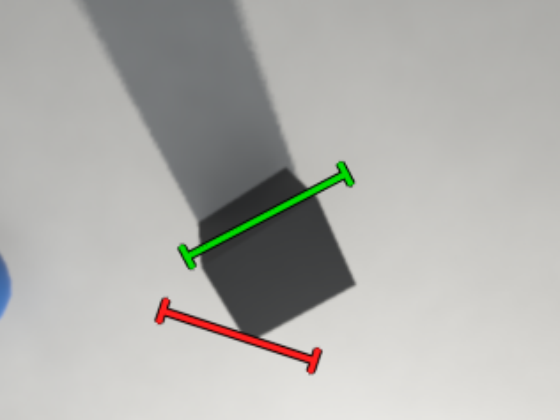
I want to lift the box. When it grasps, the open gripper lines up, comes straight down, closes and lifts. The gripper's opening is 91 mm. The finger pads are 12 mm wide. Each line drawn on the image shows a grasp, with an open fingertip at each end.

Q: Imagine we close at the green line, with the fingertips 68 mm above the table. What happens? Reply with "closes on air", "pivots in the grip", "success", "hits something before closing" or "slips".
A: success
